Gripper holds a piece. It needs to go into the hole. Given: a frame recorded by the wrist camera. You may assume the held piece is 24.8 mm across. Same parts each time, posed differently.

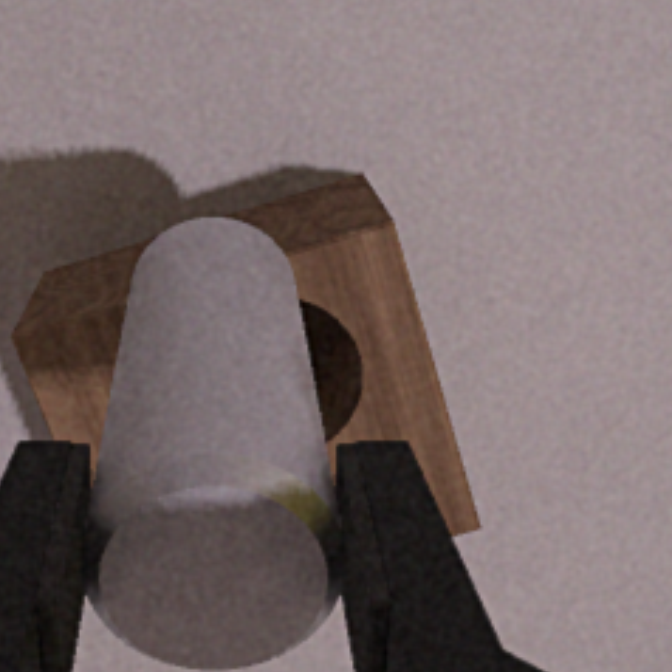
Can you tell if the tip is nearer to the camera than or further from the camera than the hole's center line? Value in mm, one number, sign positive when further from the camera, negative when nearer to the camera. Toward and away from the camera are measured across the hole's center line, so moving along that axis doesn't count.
-17
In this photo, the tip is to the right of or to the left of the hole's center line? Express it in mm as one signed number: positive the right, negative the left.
-8
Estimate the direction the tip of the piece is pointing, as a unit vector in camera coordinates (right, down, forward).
[0.00, -0.35, 0.94]
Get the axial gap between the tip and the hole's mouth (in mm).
3 mm

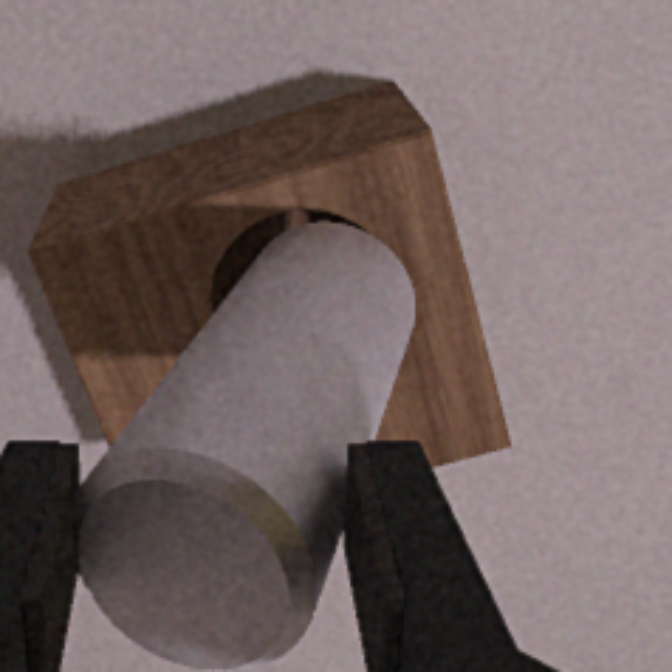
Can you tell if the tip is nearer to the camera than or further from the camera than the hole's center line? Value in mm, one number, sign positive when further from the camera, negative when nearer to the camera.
-1
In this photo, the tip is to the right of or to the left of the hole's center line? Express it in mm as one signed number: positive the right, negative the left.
5
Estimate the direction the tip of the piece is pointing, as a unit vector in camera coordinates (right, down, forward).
[0.33, -0.33, 0.88]
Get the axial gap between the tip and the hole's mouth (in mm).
4 mm

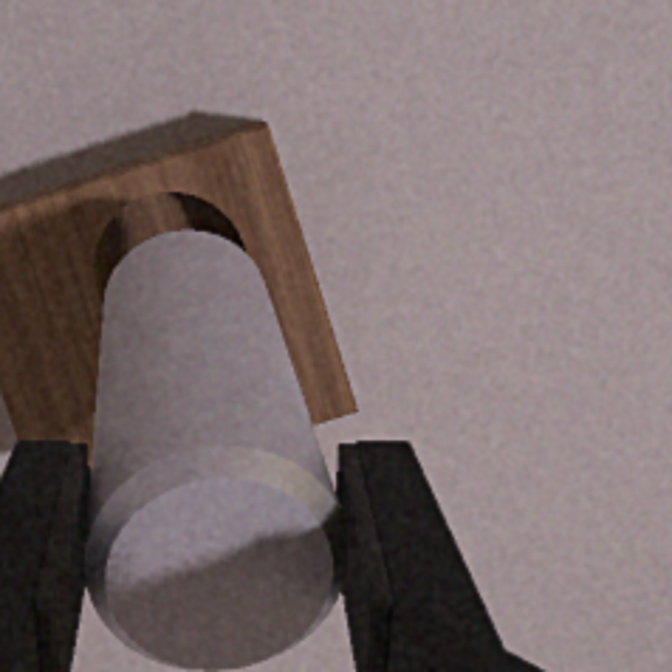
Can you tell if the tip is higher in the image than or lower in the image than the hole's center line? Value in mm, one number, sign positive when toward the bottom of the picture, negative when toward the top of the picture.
0
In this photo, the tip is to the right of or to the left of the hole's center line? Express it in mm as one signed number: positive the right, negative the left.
4
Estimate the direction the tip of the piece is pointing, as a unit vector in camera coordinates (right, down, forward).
[-0.08, -0.30, 0.95]
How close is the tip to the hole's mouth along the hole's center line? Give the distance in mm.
Unclear when looking along the axis: roughly 27 to 46 mm. A side view would settle it.

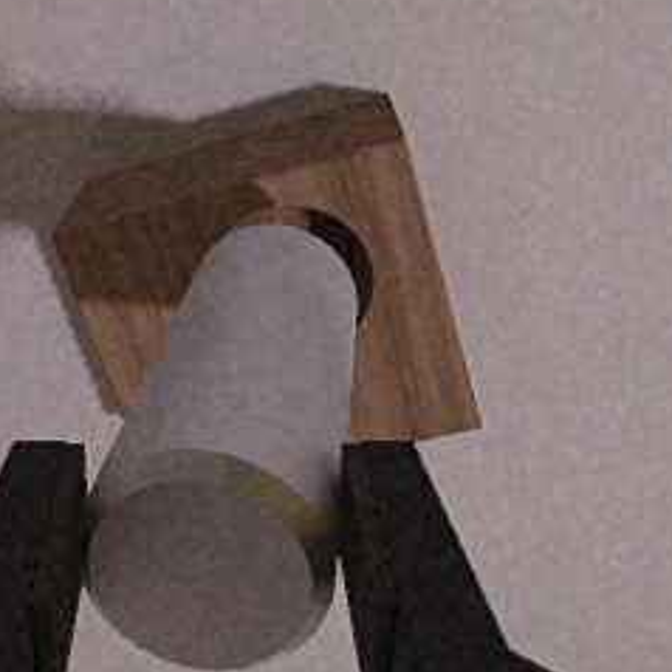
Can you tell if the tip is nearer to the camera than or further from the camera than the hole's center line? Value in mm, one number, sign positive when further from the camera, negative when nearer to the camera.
-6
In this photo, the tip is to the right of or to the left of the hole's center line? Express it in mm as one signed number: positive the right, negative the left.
-3
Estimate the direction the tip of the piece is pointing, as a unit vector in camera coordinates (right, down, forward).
[0.17, -0.32, 0.93]
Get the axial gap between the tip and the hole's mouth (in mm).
20 mm

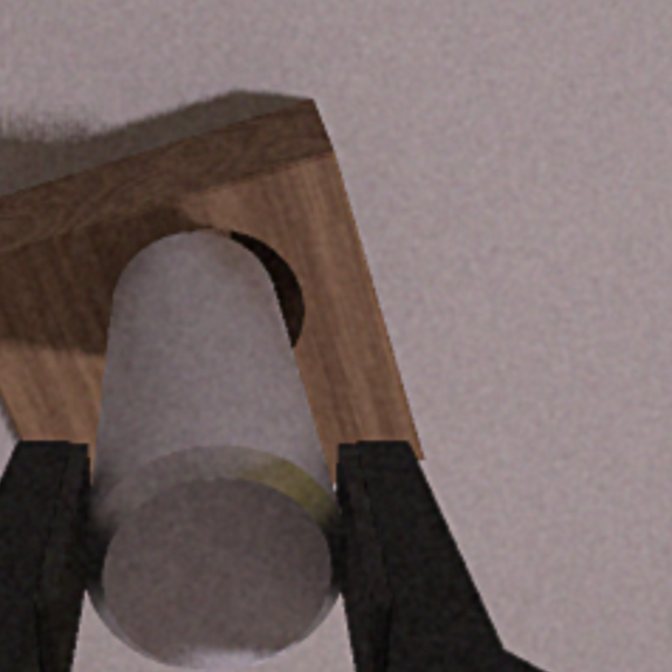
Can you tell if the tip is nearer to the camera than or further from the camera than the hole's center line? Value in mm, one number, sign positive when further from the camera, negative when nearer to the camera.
-3
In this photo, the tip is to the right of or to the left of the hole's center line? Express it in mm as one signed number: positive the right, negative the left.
-3
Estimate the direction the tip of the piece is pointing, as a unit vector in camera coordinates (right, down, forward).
[-0.05, -0.30, 0.95]
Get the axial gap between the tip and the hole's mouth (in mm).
3 mm

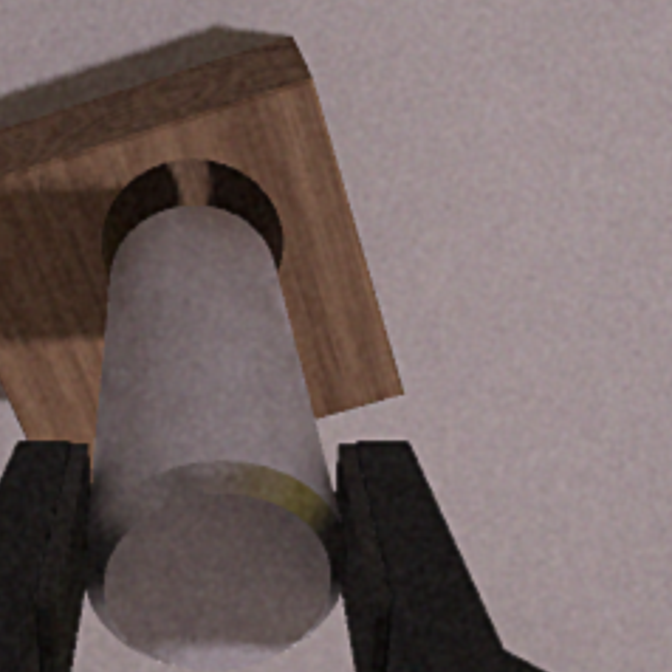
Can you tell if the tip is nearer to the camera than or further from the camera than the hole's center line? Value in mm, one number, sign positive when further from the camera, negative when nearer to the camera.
3
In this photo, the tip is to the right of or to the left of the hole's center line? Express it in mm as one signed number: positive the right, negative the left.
0
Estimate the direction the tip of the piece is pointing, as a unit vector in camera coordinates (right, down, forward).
[-0.06, -0.38, 0.92]
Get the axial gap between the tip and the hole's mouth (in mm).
5 mm

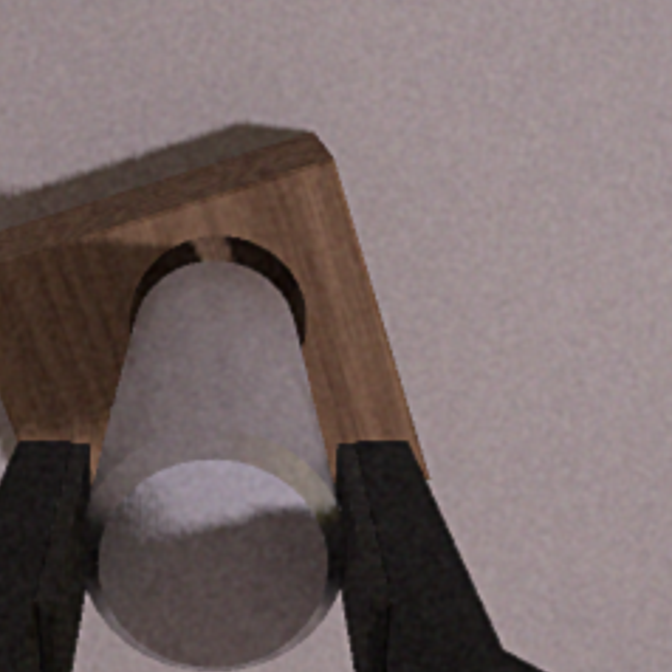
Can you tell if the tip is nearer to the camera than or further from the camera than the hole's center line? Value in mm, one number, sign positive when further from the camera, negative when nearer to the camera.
1
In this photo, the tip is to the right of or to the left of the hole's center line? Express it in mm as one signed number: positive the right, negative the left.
-1
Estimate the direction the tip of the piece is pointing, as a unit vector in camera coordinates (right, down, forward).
[0.00, -0.20, 0.98]
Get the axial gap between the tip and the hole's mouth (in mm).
5 mm

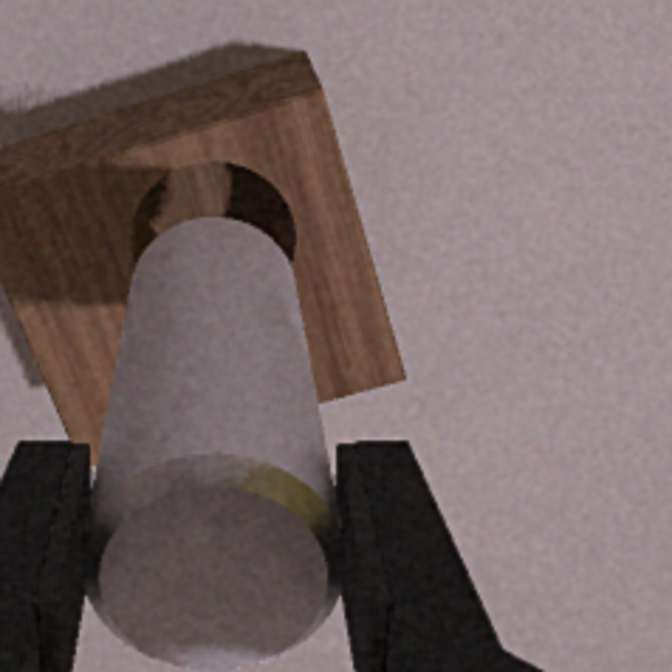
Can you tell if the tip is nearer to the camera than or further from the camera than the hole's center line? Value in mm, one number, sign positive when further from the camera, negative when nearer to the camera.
0
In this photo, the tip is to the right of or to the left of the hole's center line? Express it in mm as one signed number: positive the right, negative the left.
0
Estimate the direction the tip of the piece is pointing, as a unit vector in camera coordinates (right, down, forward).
[0.00, -0.35, 0.94]
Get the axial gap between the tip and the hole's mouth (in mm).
20 mm
